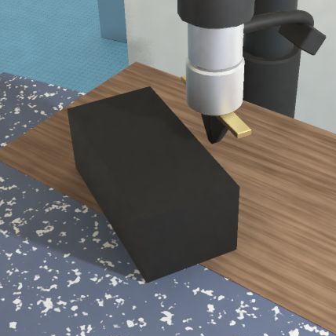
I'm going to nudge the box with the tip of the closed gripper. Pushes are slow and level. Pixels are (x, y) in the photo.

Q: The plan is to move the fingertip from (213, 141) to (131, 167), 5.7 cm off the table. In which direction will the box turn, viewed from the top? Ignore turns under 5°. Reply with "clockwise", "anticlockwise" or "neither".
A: neither
